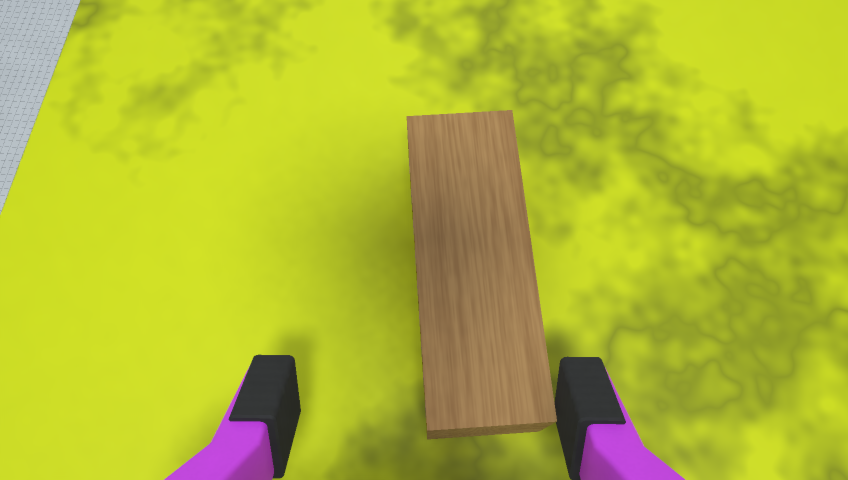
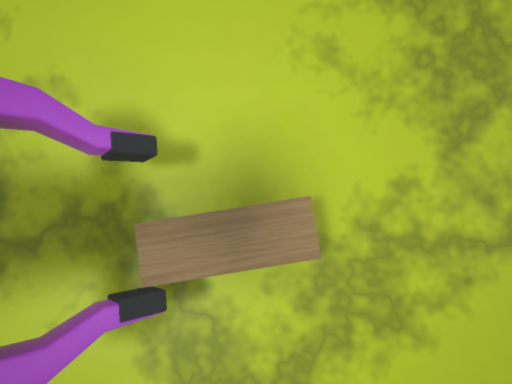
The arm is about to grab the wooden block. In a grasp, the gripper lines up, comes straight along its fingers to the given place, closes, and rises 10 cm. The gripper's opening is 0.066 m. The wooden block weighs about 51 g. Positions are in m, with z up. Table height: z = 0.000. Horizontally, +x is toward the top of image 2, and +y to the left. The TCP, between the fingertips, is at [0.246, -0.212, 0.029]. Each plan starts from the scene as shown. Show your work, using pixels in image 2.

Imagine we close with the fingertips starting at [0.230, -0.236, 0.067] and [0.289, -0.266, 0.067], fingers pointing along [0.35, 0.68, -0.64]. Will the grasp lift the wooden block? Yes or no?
Open fingertips: [182, 264] and [258, 119]
Their height above the table: 0.067 m
Way in: clear.
Between the pads: nothing. They close 0.043 m to the side of it.
Answer: No

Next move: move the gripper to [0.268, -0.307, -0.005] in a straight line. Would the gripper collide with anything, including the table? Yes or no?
Path of the gripper's tip: [154, 222] to [323, 187]
Height above the table: 0.029 m to -0.005 m
After 0.001 m, a finger hits the wooden block at [142, 287].
Answer: Yes

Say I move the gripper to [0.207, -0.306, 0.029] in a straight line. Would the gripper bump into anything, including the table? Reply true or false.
Path of the gripper's tip: [154, 222] to [337, 301]
Height above the table: 0.029 m to 0.029 m
After 0.061 m, a finger hits the wooden block at [254, 205].
Answer: true
